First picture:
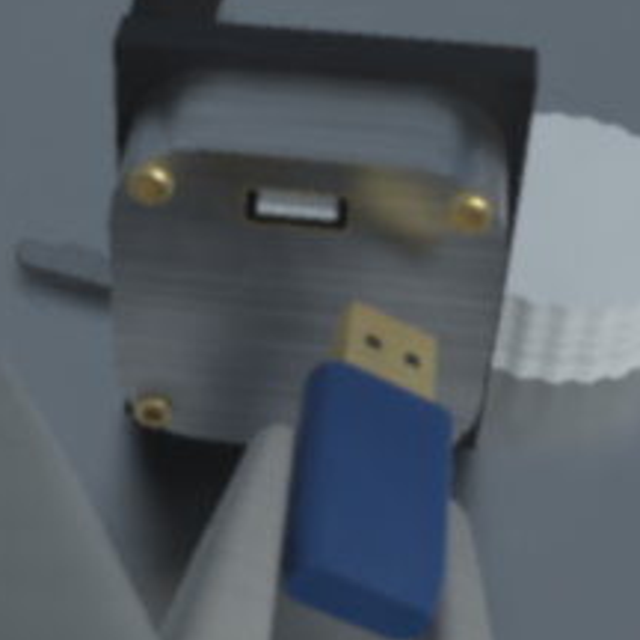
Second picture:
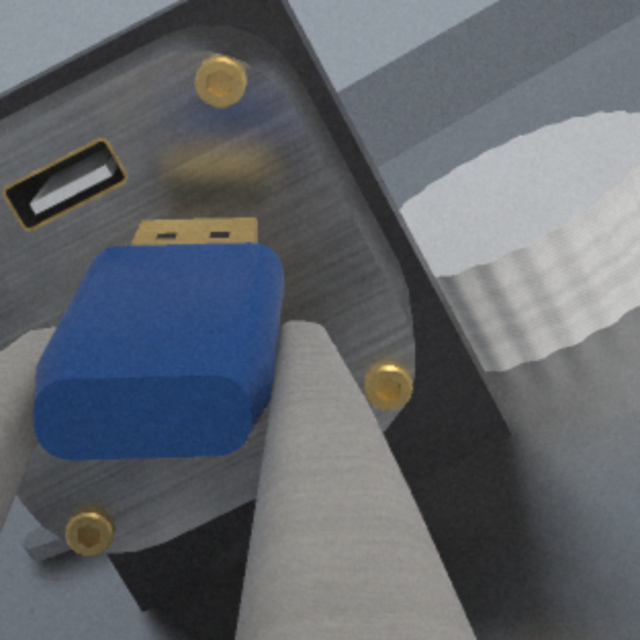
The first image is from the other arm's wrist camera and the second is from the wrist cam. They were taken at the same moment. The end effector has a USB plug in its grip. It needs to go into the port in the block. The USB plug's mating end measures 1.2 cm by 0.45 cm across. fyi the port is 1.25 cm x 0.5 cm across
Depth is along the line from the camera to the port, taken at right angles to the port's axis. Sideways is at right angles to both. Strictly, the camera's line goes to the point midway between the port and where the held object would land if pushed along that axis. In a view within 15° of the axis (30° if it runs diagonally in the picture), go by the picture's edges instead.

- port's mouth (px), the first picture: [296, 209]
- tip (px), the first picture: [386, 329]
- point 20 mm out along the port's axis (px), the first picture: [278, 323]
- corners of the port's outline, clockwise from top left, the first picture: [245, 188], [349, 198], [346, 230], [244, 221]
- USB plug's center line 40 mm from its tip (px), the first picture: [358, 596]
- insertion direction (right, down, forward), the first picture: [0.22, -0.56, 0.80]
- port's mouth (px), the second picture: [65, 184]
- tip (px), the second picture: [200, 238]
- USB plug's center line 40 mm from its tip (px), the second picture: [144, 410]
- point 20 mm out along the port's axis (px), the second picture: [22, 244]
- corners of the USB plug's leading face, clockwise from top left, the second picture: [141, 219], [257, 216], [258, 258], [143, 261]
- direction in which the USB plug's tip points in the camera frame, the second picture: [-0.02, -0.21, 0.98]
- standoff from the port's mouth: 8.6 mm
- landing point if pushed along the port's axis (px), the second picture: [208, 213]
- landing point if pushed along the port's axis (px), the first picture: [390, 282]
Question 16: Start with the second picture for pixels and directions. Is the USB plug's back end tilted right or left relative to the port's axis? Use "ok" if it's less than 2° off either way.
ok
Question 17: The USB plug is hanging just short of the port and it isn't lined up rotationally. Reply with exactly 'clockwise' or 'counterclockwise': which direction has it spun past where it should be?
clockwise
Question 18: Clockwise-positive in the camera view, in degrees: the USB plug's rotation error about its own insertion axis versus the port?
26°
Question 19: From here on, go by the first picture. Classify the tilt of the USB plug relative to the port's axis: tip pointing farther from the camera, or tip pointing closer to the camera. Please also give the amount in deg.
0°
